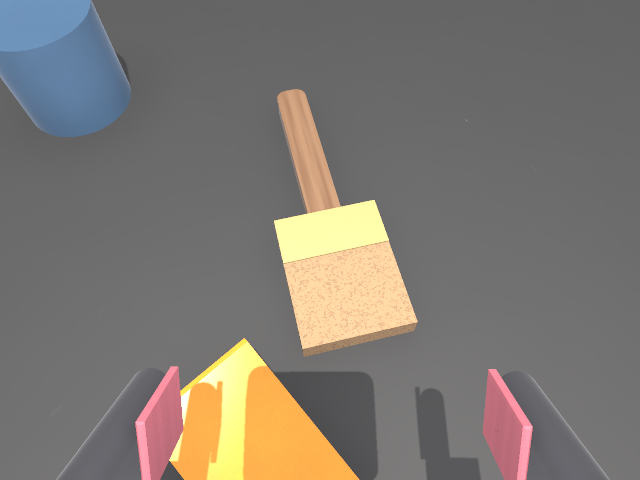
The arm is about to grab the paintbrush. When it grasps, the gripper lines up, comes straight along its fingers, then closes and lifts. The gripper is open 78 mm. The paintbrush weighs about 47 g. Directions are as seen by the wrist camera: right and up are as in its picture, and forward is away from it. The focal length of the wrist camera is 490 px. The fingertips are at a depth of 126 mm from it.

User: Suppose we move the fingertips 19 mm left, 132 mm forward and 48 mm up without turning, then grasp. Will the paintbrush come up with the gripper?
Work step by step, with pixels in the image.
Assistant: Open fingertips: [215, 227] and [363, 227]
Their height above the table: 11 mm
Way in: a finger hits the paintbrush at [365, 248].
Answer: No.
